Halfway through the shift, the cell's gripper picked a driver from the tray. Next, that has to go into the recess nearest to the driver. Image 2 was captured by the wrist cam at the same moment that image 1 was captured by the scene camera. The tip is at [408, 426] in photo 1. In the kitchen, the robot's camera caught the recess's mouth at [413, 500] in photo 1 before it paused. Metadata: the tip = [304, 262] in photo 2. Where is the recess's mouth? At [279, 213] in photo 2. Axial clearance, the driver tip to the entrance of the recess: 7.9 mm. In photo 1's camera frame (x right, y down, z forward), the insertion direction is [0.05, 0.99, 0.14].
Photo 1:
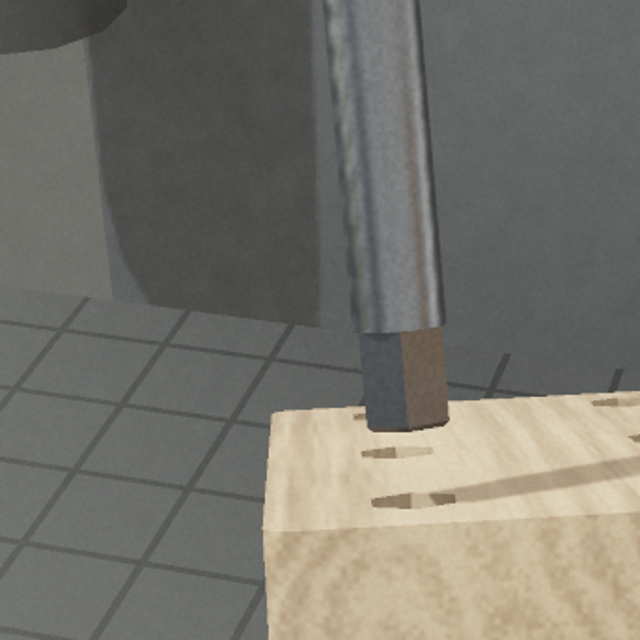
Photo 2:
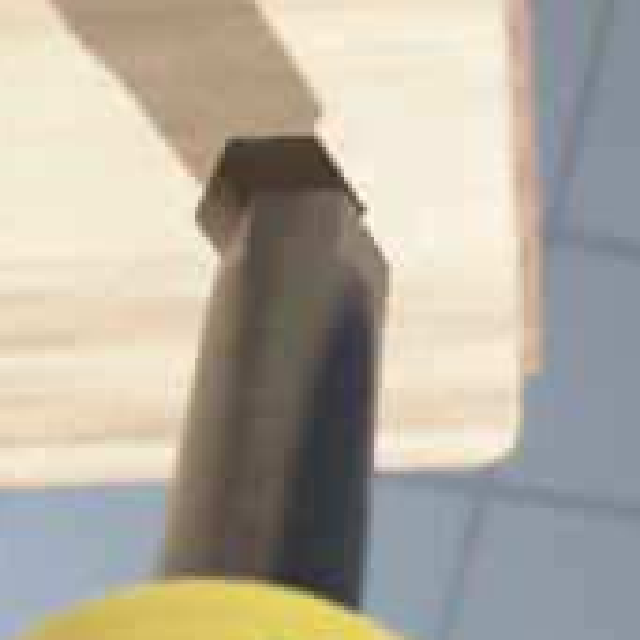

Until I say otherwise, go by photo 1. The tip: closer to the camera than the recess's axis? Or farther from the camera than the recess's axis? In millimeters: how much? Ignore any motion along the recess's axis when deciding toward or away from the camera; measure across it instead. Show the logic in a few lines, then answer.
Photo 1: tip at [408, 426], recess at [413, 500]
Photo 2: tip at [304, 262], recess at [279, 213]
Let g be the gap along the axis, d the offset away from photo 1's camera, and s the offset to the right in photo 1
s ≈ -0.2 mm
In photo 1 it looks 7.4 mm out along the axis: 0.98 g + 0.18 d = 7.4
In photo 2 it looks 1.9 mm across the axis (right is positive): -0.97 d - 0.26 s = 1.9
Solving: g = 7.9 mm, d = -1.9 mm
Final answer: 1.9 mm closer
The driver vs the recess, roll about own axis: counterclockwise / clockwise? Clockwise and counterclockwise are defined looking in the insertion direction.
clockwise
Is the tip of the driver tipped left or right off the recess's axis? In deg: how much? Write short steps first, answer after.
Tip at [408, 426]
30 mm back along its center line: [381, 123]
If it were straight, that would be at [393, 122]
The difference has a component of 11.6 px left
At about 10.21 px/mm, that's 11.6 / 10.21 = 1.1 mm
Its rear end leans asin(1.1 / 30) = 2° that way, so its tip points right
Final answer: 2° right
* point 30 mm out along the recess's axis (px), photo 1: [399, 202]
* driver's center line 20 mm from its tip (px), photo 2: [283, 409]
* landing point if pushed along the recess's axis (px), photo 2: [313, 216]
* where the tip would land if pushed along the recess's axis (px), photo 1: [412, 504]
